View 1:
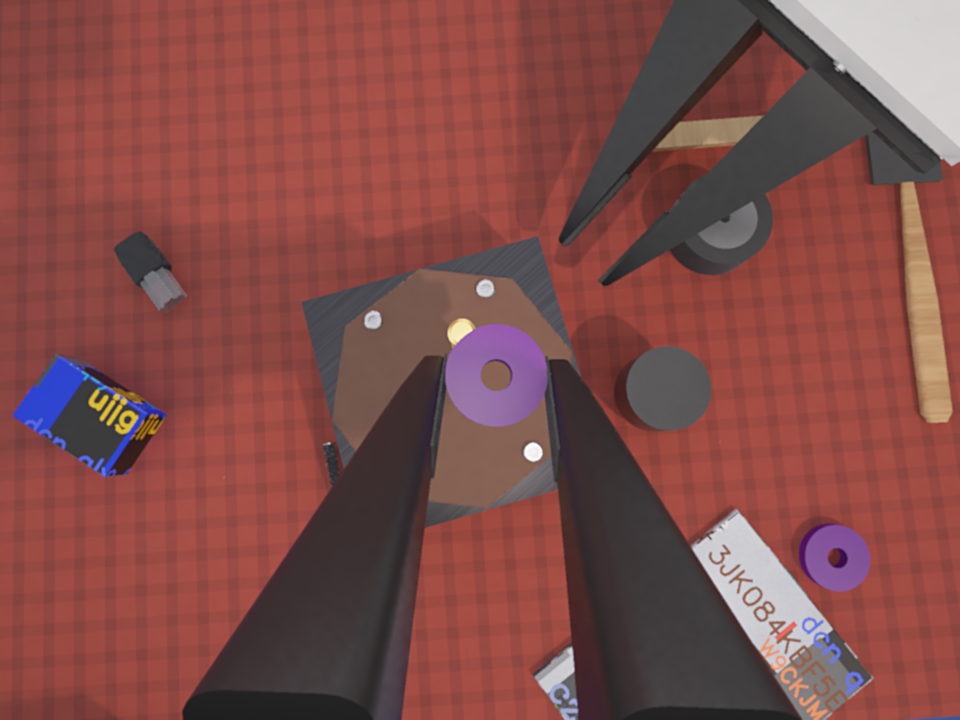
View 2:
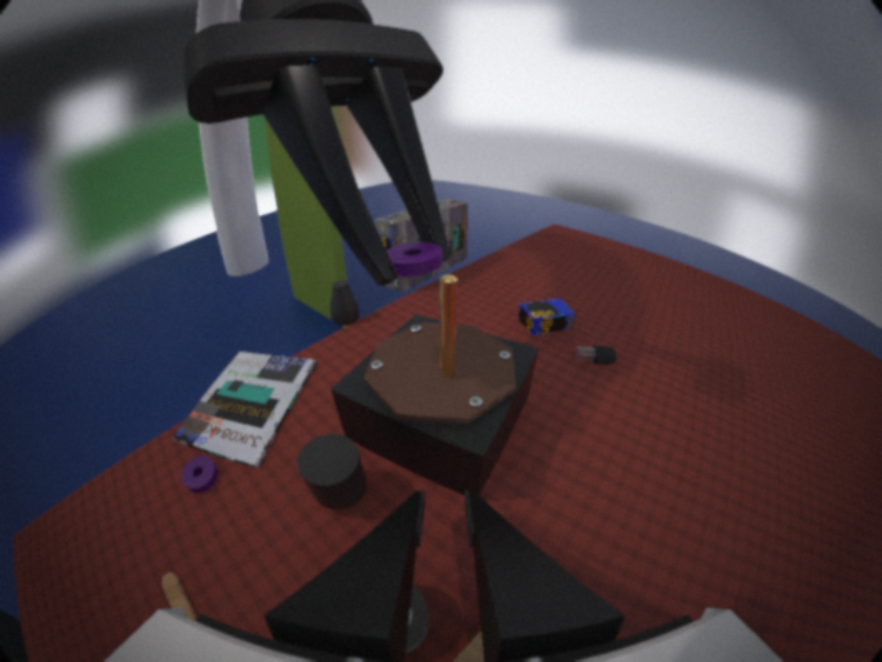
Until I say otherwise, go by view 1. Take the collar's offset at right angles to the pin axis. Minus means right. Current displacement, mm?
-9 mm
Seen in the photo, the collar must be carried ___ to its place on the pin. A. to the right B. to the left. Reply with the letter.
B
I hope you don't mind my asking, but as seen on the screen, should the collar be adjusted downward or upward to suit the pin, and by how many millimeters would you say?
Upward, 13 mm
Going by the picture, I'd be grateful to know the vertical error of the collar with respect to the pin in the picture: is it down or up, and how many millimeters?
Down, 13 mm
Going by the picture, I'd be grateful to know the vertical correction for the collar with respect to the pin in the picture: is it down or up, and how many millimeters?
Up, 13 mm
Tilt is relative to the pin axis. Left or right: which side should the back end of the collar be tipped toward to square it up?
Left
